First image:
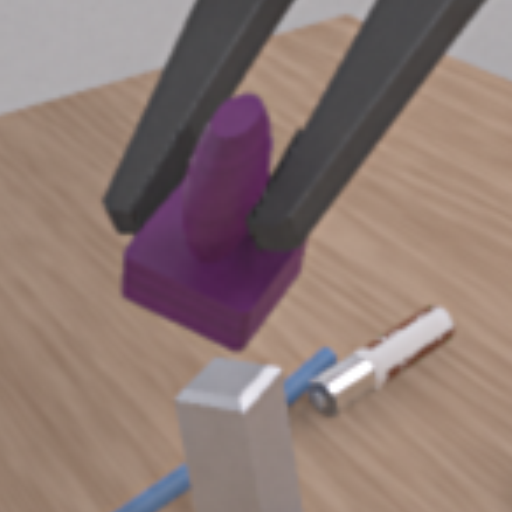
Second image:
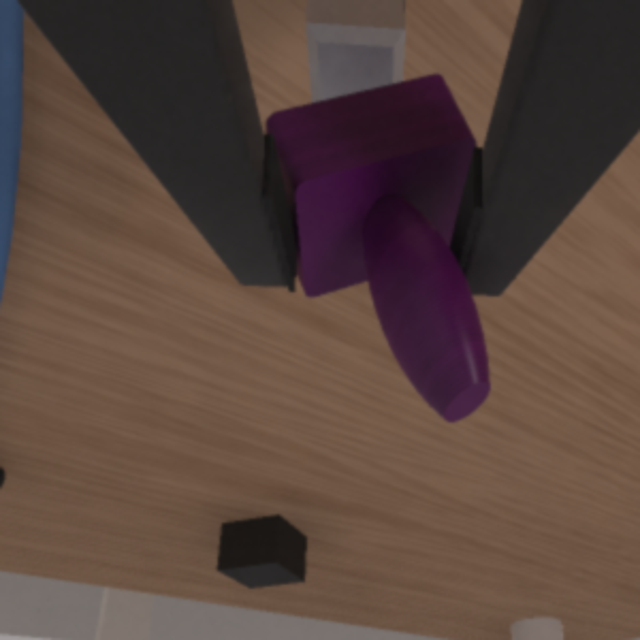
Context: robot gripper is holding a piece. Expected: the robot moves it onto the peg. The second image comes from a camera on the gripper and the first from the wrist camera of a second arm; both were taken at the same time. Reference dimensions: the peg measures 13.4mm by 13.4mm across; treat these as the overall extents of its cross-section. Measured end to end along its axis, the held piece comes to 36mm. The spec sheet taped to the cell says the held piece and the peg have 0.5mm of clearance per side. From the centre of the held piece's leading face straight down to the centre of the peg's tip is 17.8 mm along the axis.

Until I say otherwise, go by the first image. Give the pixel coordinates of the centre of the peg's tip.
[226, 376]
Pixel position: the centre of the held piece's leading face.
[212, 282]
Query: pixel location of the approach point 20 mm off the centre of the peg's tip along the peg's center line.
[208, 271]
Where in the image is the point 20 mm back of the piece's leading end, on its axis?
[225, 194]
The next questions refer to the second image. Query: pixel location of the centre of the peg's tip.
[356, 83]
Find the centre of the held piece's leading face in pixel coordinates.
[354, 164]
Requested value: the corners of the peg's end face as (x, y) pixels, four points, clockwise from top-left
[317, 42], [394, 47], [391, 120], [321, 116]
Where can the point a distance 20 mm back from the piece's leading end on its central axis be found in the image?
[414, 292]
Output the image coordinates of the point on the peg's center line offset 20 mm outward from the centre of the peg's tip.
[354, 179]
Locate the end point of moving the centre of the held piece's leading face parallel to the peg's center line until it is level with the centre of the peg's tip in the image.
[356, 80]
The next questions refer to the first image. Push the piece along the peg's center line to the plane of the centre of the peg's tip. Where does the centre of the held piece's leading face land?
[228, 375]
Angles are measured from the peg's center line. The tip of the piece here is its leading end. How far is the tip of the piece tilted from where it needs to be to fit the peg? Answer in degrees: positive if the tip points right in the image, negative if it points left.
-12°
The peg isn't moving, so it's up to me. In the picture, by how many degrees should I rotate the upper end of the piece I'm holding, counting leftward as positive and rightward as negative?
12°
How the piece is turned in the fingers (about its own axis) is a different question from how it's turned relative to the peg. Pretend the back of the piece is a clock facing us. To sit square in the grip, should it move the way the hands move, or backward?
It should move backward, 2°.
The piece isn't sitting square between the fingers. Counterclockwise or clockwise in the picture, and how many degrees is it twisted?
Clockwise, 2°
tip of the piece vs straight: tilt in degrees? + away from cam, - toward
+22°
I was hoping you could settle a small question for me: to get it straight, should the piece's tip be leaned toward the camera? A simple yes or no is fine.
Yes
